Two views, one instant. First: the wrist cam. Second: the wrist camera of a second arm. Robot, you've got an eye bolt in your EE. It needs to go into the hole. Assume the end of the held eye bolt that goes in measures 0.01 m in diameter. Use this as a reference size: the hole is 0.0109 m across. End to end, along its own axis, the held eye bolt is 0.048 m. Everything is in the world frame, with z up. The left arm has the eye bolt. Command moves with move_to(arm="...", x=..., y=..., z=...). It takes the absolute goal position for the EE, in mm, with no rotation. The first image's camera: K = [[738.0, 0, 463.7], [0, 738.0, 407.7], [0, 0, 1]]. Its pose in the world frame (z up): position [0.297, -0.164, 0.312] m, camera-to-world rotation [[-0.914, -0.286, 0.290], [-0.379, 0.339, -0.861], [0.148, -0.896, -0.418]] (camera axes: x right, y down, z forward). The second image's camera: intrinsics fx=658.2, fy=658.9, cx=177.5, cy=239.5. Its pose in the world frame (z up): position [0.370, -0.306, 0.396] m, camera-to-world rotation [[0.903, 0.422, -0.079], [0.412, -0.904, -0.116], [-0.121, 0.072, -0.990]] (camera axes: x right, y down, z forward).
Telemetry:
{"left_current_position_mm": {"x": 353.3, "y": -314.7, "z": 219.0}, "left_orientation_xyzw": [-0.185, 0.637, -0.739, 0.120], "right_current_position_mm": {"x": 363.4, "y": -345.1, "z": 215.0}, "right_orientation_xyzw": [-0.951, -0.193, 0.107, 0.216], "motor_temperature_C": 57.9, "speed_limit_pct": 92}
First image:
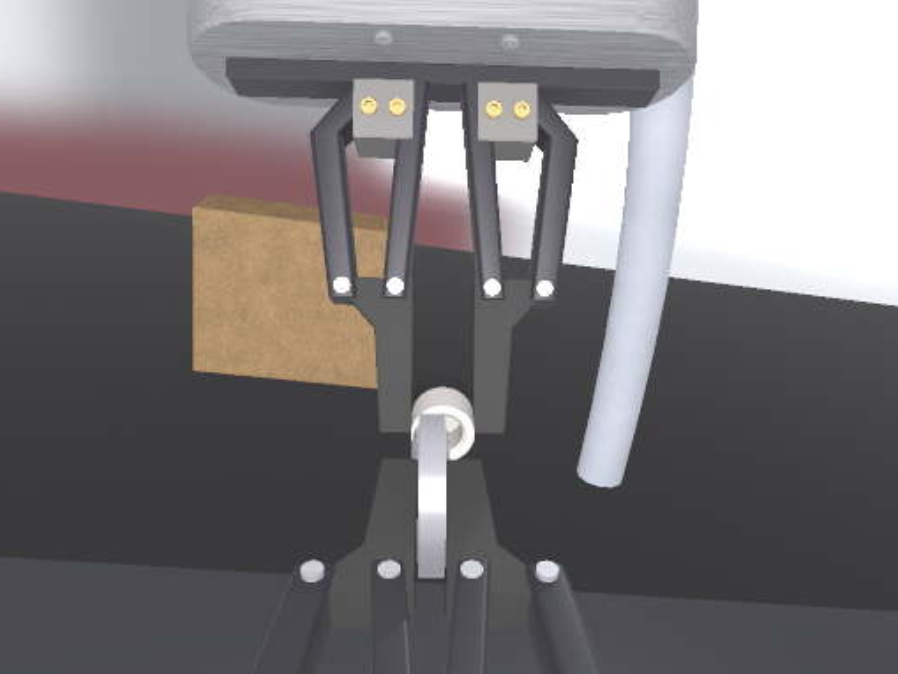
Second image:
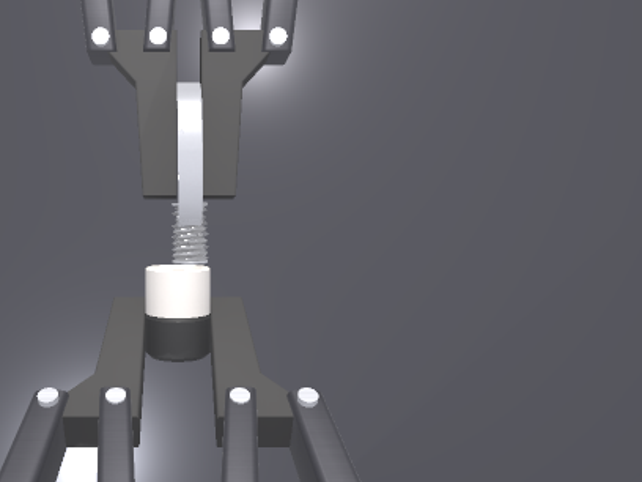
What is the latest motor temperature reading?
57.9 C
